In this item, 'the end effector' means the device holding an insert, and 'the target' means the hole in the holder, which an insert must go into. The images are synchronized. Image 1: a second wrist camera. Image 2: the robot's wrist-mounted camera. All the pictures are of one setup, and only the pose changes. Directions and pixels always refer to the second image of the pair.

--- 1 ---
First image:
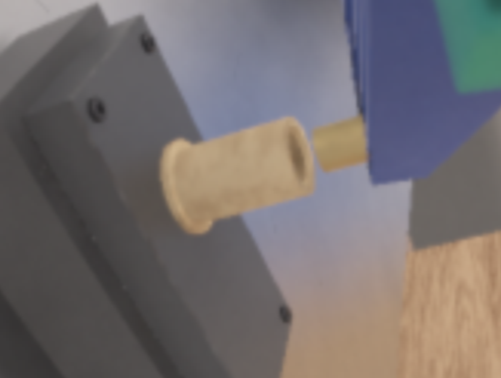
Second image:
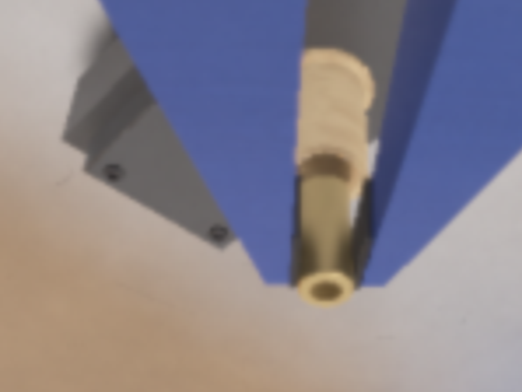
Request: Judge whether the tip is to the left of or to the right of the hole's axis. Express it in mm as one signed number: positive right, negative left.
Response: 0
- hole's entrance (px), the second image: (324, 177)
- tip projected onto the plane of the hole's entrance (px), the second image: (324, 177)
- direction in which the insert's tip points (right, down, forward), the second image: [0.00, -0.84, 0.54]

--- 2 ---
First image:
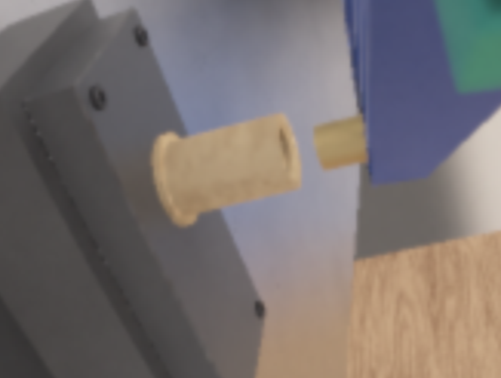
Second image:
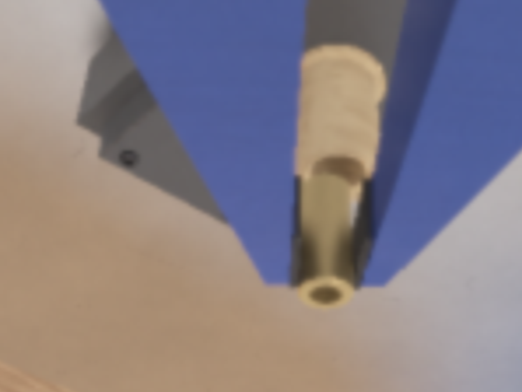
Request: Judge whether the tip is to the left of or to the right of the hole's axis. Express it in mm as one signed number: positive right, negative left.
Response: -3
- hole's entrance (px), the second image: (338, 177)
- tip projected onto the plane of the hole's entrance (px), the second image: (324, 160)
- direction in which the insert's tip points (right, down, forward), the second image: [0.01, -0.88, 0.47]

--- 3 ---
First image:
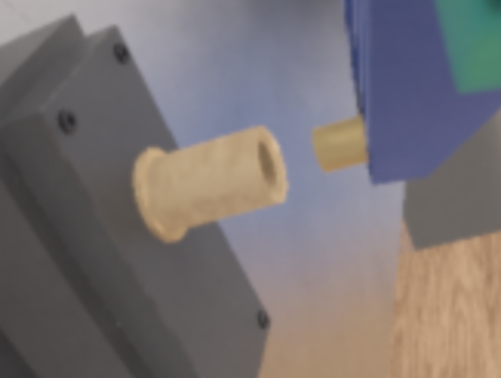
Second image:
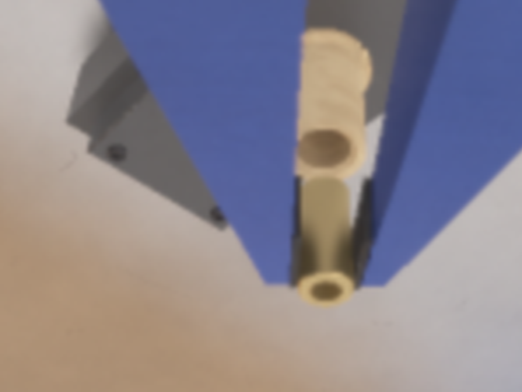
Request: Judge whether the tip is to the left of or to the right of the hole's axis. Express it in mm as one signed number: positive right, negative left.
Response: 0
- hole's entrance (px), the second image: (323, 152)
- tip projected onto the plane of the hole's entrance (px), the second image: (323, 152)
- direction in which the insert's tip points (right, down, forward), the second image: [0.00, -0.84, 0.54]
